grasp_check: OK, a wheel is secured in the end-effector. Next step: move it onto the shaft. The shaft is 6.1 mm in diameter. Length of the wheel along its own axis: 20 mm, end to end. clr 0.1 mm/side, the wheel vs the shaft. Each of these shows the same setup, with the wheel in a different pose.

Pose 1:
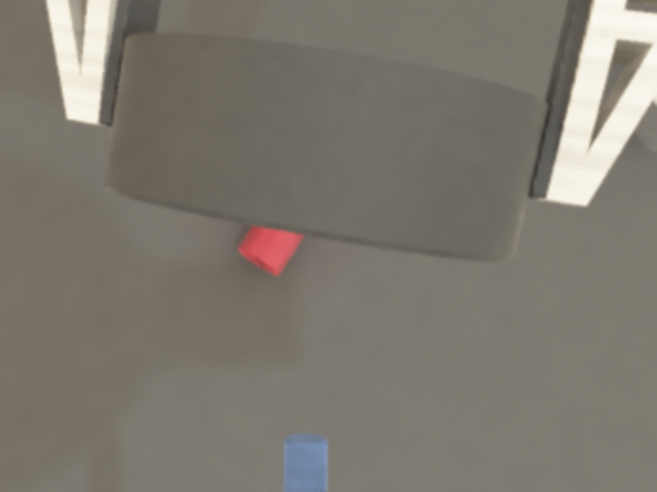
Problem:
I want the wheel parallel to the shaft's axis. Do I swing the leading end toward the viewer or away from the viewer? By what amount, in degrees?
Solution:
2 degrees toward

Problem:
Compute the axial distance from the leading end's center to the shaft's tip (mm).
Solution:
30.1

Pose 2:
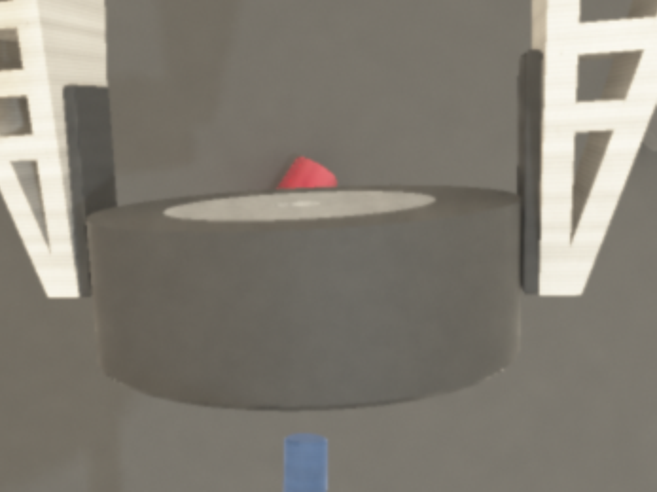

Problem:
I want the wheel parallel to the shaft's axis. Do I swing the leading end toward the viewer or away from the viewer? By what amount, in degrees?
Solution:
5 degrees toward

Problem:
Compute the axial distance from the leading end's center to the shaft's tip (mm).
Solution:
13.0

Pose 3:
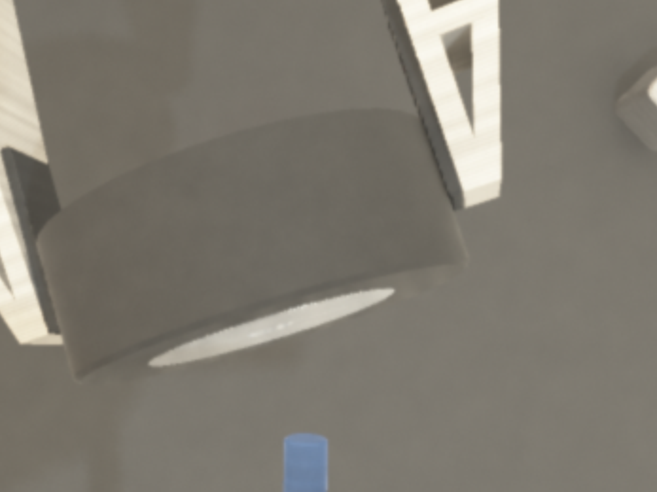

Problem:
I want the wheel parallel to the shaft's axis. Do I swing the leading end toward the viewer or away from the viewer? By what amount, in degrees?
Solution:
13 degrees away

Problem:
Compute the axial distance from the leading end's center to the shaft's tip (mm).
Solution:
15.3

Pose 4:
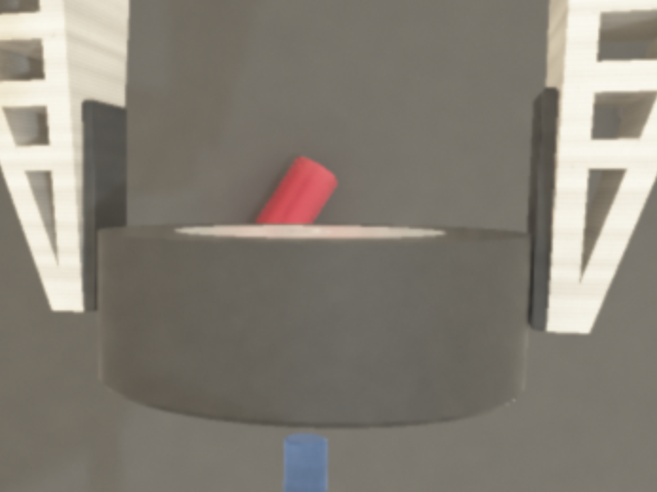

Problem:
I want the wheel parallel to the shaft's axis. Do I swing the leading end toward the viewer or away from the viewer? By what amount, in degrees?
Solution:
1 degree toward

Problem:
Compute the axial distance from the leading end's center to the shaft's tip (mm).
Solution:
9.4

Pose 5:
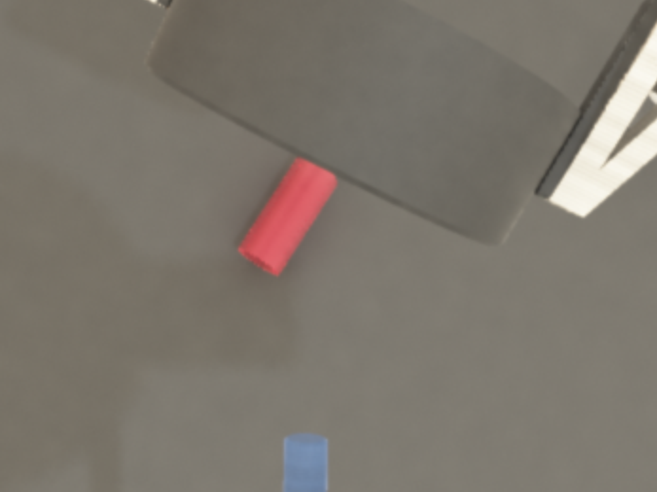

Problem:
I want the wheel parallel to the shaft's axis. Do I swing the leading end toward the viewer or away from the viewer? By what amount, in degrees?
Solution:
6 degrees toward

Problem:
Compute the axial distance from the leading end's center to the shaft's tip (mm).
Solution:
39.6

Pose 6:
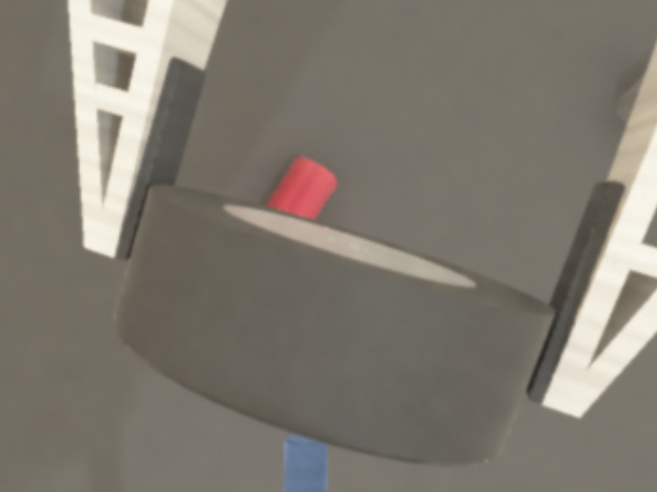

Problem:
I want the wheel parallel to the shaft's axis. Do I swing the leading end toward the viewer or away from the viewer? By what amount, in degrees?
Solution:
3 degrees toward

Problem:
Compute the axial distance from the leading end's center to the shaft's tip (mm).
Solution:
8.4

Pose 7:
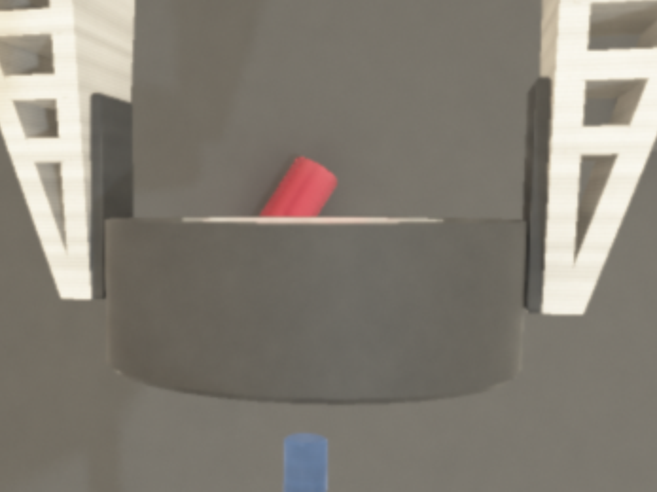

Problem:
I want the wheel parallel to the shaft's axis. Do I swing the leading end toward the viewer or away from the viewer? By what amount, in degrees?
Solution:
0 degrees

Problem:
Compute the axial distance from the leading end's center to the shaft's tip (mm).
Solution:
10.8
